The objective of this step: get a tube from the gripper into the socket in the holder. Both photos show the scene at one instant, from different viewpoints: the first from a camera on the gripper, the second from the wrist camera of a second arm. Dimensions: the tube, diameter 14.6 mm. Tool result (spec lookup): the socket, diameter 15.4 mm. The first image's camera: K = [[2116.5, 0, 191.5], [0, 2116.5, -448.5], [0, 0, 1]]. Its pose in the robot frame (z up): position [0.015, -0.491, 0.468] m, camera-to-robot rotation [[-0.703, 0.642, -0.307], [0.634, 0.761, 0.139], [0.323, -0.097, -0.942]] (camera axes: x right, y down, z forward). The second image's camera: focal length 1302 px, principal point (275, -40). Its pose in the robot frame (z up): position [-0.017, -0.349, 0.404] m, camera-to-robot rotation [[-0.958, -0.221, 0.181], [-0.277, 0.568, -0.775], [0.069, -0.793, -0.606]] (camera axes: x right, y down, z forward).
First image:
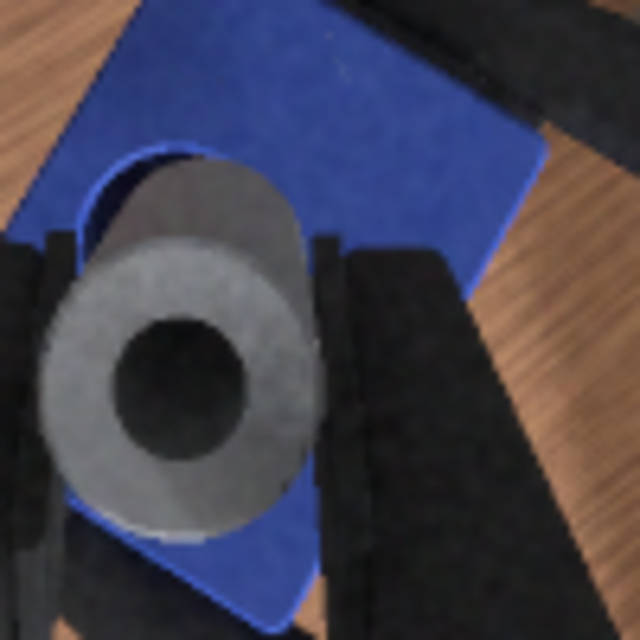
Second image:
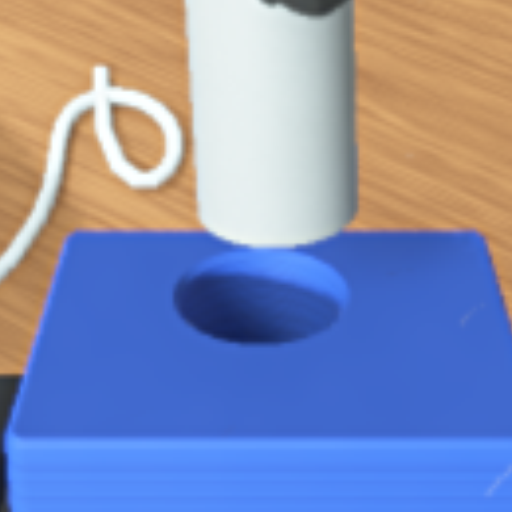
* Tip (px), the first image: (207, 258)
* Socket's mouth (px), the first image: (177, 252)
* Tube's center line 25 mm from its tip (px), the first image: (196, 308)
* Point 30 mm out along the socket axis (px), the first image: (173, 296)
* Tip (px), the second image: (278, 206)
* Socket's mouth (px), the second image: (261, 293)
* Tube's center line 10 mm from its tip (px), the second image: (274, 105)
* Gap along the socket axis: 10.2 mm
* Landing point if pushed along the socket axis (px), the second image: (278, 304)
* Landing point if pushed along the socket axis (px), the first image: (206, 245)
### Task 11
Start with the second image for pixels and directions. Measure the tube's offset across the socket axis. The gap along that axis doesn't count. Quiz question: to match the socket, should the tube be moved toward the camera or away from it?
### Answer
Away from it
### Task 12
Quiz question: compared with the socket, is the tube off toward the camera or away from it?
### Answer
Toward it
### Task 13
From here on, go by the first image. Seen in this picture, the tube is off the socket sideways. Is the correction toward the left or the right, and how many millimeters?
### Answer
Toward the left, 2.4 mm
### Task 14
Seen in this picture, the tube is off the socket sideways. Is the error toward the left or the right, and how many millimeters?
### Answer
Toward the right, 2.4 mm
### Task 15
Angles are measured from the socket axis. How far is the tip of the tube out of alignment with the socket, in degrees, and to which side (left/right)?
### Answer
1.9 degrees, right
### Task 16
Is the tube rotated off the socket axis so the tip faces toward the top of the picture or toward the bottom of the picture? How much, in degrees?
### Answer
Up, 1.4°
